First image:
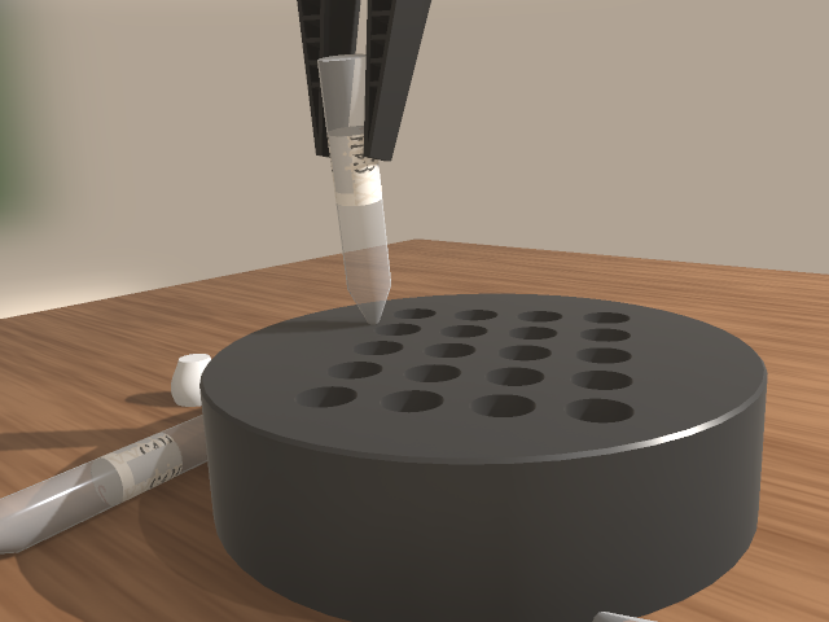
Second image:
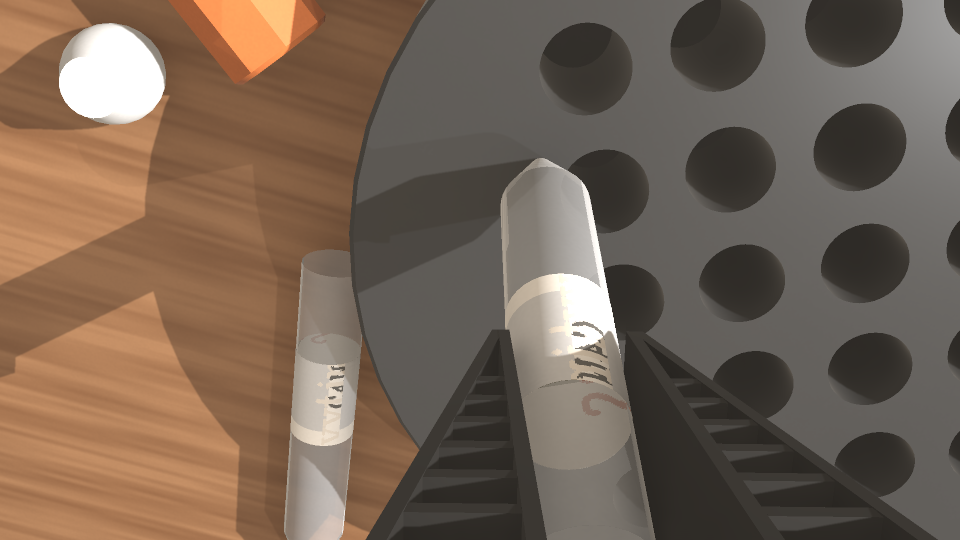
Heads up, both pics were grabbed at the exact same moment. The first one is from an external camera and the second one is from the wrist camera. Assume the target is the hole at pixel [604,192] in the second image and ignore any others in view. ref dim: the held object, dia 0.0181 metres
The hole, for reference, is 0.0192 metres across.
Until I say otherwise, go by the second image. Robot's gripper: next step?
Tilt the held object's back end 11° toward the viewer, pivoting on its tip. Move the held object 13 mm to the right and 8 mm away from the viewer. Then guide it straight in.
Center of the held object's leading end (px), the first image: (373, 322)
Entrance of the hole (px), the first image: (397, 329)
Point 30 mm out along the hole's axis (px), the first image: (394, 255)
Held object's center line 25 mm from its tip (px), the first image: (367, 266)
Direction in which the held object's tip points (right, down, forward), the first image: [0.09, 0.91, 0.41]
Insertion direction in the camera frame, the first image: [0.04, 0.97, 0.23]
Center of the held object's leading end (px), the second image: (540, 167)
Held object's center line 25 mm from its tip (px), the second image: (548, 229)
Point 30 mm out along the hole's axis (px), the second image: (617, 244)
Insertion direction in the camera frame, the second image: [0.03, -0.40, 0.92]
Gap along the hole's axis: 1 mm
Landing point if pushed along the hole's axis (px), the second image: (540, 166)
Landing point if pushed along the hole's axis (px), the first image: (373, 323)
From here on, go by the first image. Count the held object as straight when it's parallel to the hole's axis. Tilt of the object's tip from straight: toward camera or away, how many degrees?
Away, 11°
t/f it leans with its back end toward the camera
true
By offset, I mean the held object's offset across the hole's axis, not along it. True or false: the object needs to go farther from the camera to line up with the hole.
False
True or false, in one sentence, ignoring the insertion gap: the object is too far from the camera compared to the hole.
True, it is too far from the camera.
